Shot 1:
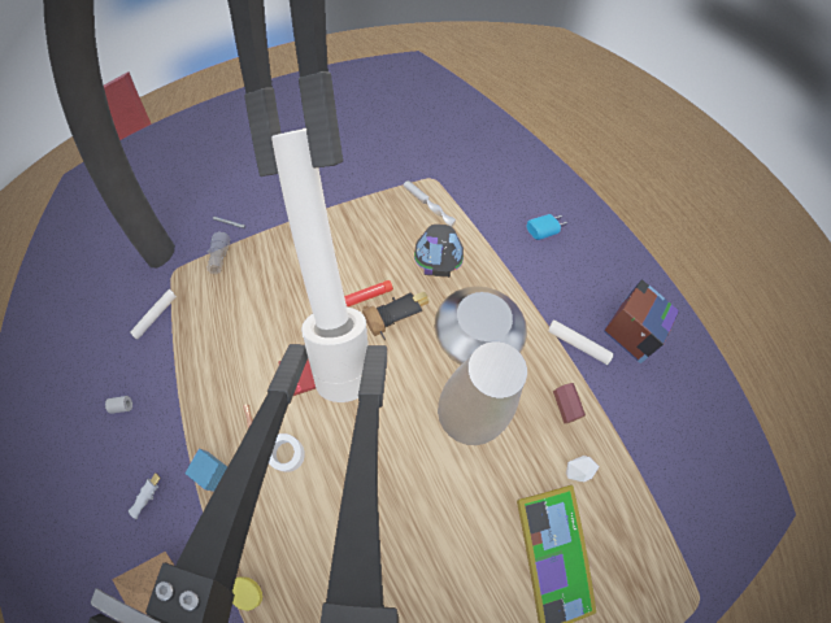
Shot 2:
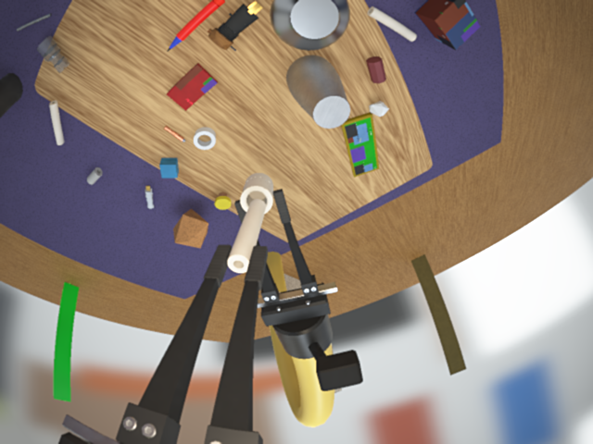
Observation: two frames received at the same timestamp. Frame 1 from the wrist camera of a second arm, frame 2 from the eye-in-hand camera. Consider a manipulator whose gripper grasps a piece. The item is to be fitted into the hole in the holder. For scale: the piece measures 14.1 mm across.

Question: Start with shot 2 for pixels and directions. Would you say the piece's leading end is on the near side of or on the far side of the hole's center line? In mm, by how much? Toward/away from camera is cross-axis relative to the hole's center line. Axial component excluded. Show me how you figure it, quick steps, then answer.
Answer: Shot 2: tip at [257, 206], hole at [256, 201]
Shot 1: tip at [332, 319], hole at [333, 323]
Let g be the gap along the axis, d the offset away from shot 2's camera, and s the offset to the right in shot 2
s ≈ 1.9 mm
In shot 2 it looks 4.2 mm out along the axis: 0.43 g + 0.9 d - 0.01 s = 4.2
In shot 1 it looks 1.8 mm out along the axis: 0.82 g - 0.42 d - 0.38 s = 1.8
Solving: g = 4.4 mm, d = 2.6 mm
Answer: Far side, 2.6 mm
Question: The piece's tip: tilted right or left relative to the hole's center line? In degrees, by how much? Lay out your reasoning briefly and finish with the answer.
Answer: Tip at [257, 206]
50 mm back along its center line: [246, 239]
If it were straight, that would be at [253, 239]
The difference has a component of 6.6 px left
At about 1.48 px/mm, that's 6.6 / 1.48 = 4.5 mm
Its rear end leans asin(4.5 / 50) = 5° that way, so its tip points right
Answer: Right, 5°
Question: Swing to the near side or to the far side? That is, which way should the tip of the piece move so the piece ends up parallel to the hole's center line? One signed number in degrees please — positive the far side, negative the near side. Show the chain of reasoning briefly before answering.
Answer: If it were straight, the piece would be seen about 27° from end-on
It's seen about 28° from end-on
Its rear end leans 28 - 27 = 1° to the far side, so its tip points to the near side
Answer: +1
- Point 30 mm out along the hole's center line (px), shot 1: [323, 260]
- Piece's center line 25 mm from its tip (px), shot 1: [318, 265]
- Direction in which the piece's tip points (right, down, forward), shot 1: [0.09, 0.84, 0.53]
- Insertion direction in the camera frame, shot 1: [0.00, 0.83, 0.55]
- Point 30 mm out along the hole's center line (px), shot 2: [253, 218]
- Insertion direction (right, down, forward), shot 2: [-0.07, -0.50, 0.86]
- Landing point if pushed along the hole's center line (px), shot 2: [258, 204]
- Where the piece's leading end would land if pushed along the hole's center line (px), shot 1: [333, 328]
